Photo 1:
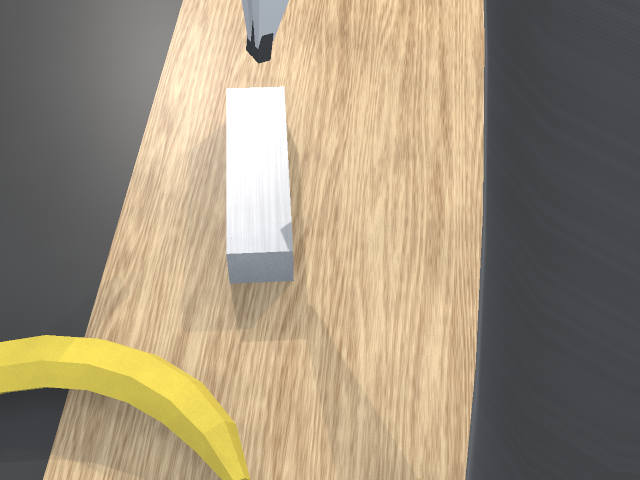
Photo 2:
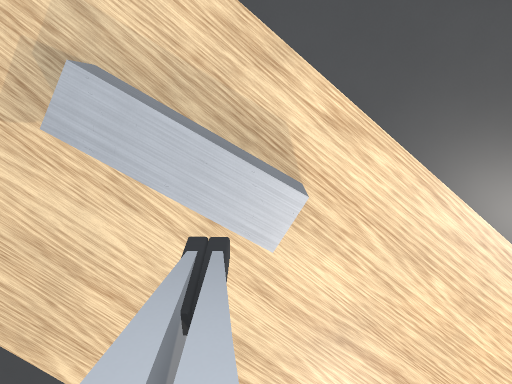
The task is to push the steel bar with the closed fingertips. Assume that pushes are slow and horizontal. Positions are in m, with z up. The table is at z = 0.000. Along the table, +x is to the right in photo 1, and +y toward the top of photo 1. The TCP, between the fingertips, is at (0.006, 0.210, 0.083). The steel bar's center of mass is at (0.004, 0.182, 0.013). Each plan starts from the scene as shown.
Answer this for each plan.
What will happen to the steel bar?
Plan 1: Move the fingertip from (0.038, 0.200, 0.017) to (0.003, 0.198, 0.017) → It slides, and turns counterclockwise by about 20° (seen from above).
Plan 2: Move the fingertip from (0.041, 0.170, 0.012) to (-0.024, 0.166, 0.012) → It slides, and turns clockwise by about 40° (seen from above).
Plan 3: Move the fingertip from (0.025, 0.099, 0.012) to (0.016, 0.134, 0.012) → It slides along with almost no turn.
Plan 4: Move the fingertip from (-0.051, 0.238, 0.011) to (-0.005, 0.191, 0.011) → It slides, and turns clockwise by about 15° (seen from above).
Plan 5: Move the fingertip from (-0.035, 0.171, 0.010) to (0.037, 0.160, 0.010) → It slides, and turns counterclockwise by about 45° (seen from above).
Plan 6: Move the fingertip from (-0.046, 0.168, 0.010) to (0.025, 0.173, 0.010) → It slides, and turns counterclockwise by about 35° (seen from above).
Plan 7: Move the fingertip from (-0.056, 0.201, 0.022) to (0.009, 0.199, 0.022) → It slides, and turns clockwise by about 25° (seen from above).
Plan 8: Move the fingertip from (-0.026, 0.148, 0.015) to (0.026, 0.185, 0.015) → It slides, and turns counterclockwise by about 40° (seen from above).
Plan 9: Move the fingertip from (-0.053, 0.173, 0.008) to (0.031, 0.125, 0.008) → It slides, and turns counterclockwise by about 30° (seen from above).
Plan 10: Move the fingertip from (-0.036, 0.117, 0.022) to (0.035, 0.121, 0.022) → It slides, and turns counterclockwise by about 30° (seen from above).
